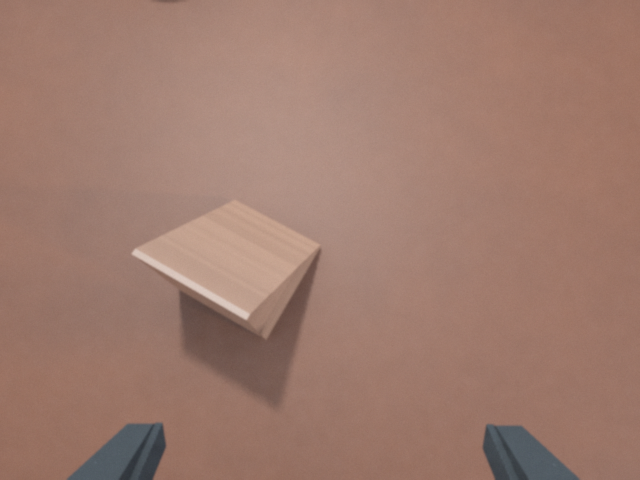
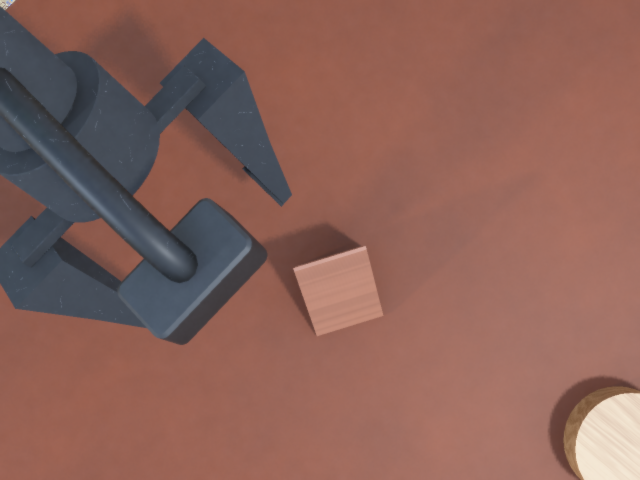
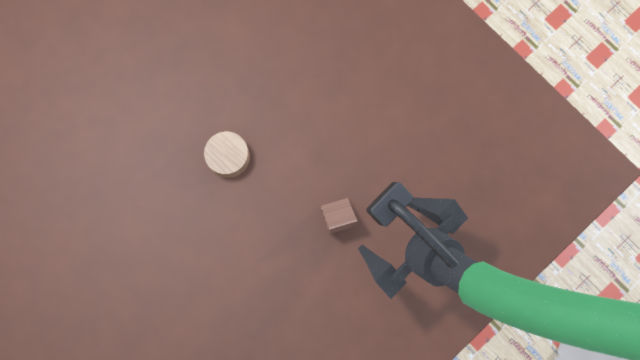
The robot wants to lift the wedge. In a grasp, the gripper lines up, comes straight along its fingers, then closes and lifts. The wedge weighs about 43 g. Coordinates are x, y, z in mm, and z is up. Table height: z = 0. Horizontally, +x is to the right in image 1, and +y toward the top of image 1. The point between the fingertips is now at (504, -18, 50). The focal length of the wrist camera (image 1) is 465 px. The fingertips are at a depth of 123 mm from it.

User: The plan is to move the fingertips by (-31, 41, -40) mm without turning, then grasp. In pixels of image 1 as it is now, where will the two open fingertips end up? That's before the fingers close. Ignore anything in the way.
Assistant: (130, 308) and (354, 309)

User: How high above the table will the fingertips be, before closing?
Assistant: 10 mm

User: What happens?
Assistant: It slips out as the fingers close.
